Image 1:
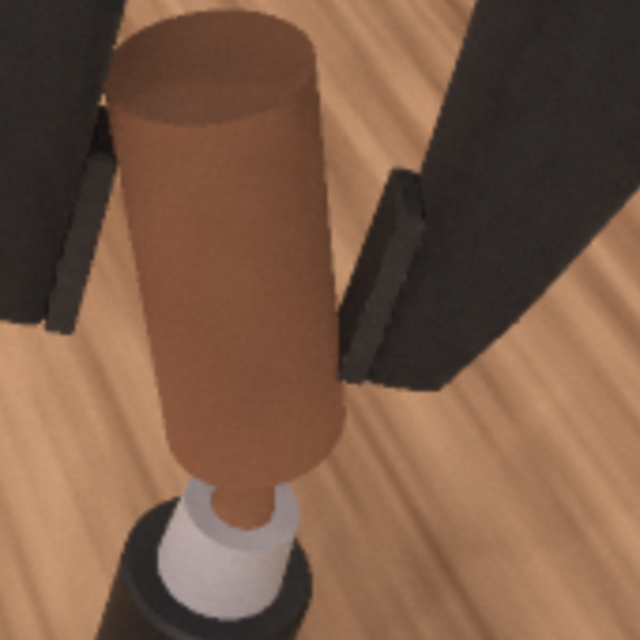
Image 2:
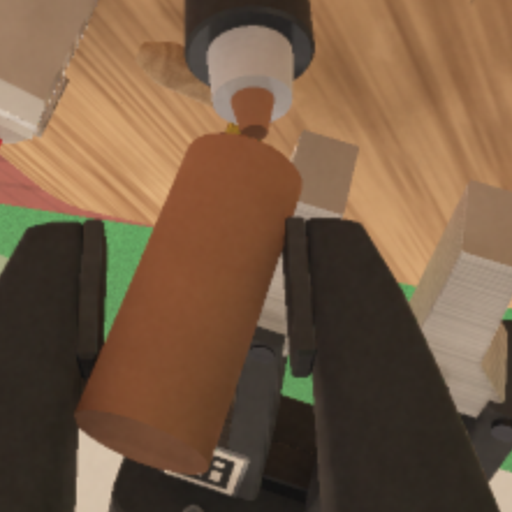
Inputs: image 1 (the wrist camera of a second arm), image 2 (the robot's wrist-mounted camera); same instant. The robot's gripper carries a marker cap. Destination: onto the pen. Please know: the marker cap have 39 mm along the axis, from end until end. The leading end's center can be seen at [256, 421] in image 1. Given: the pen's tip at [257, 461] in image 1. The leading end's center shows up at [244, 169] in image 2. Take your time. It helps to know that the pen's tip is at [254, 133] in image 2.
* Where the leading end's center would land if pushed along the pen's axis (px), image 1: [241, 464]
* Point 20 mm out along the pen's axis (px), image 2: [262, 261]
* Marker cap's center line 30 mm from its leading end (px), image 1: [221, 154]
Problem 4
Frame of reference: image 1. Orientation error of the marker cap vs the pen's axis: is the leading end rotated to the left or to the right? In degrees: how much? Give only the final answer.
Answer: Right, 18.7°
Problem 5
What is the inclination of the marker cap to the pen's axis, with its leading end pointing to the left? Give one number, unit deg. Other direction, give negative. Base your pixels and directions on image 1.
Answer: -18.7
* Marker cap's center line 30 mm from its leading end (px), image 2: [166, 374]
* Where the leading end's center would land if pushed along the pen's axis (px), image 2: [242, 136]
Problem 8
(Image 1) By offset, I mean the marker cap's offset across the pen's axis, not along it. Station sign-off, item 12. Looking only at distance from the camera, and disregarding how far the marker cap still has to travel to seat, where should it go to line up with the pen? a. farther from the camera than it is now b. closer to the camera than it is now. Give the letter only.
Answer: a
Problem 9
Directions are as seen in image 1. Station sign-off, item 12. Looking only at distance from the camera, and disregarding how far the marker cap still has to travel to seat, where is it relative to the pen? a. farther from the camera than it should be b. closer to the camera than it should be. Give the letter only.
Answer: b
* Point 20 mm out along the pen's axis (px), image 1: [316, 296]
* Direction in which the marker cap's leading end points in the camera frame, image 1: [0.03, 0.85, 0.53]
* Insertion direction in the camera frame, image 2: [-0.01, -0.81, 0.59]
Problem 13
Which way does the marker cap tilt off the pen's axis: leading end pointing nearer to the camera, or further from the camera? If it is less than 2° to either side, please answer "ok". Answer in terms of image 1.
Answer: Further
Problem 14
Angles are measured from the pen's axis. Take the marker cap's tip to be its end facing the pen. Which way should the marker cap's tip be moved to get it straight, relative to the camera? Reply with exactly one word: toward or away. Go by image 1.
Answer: toward
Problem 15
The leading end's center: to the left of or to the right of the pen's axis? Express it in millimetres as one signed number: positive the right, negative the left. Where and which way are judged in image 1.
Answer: -1.3
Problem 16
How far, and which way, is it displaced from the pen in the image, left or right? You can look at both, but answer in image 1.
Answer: 1.3 mm left
